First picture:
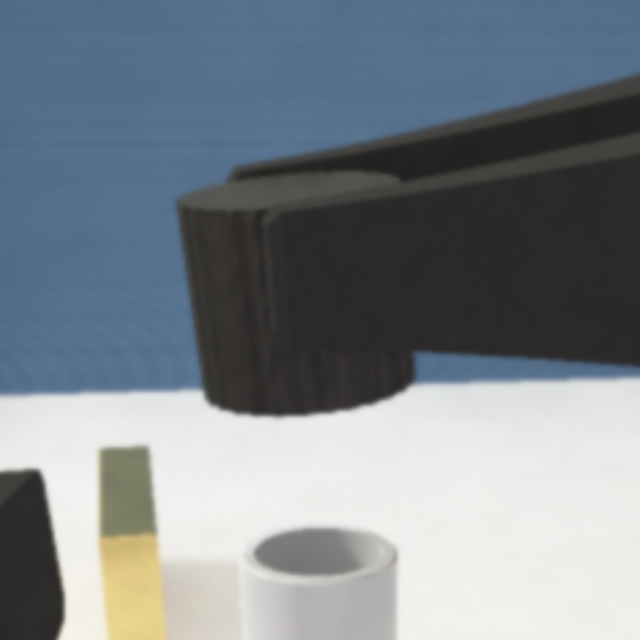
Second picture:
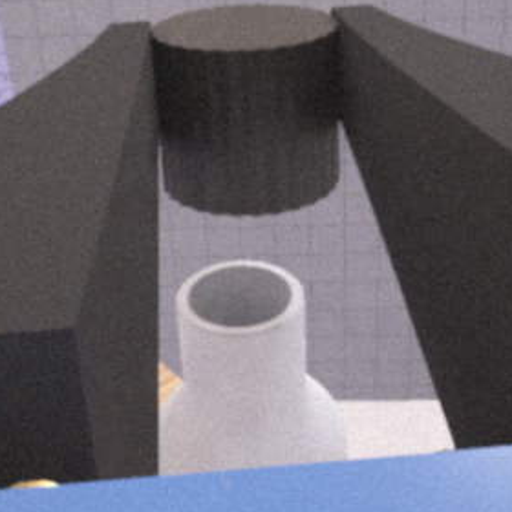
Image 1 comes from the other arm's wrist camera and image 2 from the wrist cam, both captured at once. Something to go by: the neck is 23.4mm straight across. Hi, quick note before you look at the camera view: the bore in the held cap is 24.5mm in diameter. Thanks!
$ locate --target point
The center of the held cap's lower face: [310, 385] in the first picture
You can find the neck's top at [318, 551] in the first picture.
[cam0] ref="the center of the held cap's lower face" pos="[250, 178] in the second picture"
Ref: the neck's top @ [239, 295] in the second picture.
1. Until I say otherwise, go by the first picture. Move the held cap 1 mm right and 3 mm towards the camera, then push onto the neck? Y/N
No. Swing the held cap's upper end 5° right, pivoting on its lower end. Then make that move, and guide it straight on.
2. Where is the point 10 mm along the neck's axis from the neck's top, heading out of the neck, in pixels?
[317, 486]
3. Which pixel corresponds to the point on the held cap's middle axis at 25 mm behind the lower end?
[290, 202]
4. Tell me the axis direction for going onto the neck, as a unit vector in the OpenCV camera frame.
[-0.01, 0.89, 0.45]
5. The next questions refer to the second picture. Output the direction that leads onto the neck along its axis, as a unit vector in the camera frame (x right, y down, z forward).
[0.06, 0.89, 0.46]
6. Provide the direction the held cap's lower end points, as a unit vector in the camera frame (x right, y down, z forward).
[0.05, 0.92, 0.38]
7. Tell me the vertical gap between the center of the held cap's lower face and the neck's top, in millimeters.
24 mm
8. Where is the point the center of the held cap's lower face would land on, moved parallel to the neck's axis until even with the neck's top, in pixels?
[256, 293]
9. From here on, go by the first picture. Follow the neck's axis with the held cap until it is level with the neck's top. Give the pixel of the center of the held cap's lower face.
[314, 543]
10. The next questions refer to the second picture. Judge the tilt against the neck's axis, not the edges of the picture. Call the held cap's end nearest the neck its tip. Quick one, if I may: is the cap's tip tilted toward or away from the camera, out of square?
Toward
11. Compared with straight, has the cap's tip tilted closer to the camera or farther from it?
Closer to the camera.
